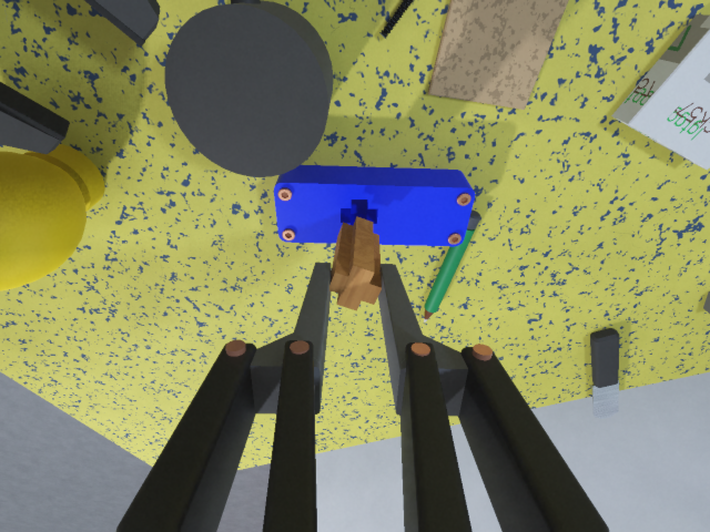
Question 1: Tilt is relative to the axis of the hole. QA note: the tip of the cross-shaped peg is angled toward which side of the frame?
Right

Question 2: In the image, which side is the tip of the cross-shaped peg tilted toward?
Right

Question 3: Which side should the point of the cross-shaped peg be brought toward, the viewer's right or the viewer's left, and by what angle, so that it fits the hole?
The viewer's left, 2°

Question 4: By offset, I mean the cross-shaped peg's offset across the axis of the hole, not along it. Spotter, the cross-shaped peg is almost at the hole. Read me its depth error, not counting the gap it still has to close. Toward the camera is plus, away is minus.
-2.2 mm

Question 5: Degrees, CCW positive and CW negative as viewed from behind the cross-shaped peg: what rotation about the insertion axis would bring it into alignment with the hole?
18°

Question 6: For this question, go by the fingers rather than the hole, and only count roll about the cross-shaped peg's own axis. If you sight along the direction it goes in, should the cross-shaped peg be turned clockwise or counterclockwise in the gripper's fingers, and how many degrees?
Counterclockwise, 18 degrees

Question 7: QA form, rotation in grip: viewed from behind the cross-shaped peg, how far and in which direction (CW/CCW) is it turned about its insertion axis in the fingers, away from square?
18° CW

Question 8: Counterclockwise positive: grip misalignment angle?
-18°

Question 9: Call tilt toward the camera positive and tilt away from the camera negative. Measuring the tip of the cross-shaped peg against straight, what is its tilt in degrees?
-8°

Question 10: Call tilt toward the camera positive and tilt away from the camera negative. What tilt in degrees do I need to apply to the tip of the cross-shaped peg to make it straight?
+8°

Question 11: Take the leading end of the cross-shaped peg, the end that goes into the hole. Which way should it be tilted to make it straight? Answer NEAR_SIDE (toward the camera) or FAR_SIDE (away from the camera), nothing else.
NEAR_SIDE
